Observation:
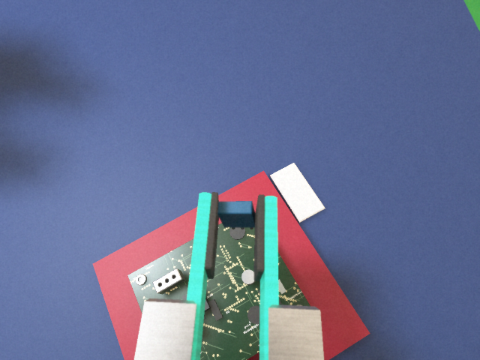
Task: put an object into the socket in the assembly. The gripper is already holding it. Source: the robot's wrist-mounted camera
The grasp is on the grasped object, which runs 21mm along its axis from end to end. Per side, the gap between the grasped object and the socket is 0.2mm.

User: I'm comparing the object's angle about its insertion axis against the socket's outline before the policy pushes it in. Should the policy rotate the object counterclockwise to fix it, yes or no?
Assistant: Yes.
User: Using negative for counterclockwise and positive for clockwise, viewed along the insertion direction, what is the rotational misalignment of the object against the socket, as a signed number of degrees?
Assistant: +31°
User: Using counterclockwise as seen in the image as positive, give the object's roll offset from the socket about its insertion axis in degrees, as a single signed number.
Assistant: -31
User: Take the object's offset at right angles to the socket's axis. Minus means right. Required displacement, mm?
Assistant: 37.2 mm
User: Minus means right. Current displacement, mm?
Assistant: -37.2 mm
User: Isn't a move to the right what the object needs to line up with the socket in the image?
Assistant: No
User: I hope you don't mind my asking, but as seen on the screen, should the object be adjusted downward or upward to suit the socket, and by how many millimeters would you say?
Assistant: Downward, 16.6 mm
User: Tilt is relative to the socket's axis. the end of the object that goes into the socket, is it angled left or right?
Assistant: right
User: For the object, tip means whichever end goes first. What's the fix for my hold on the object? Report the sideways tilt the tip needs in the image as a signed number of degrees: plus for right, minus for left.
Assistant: -2°
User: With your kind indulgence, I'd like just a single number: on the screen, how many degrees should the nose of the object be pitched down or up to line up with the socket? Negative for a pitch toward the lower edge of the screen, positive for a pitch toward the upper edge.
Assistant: +5°
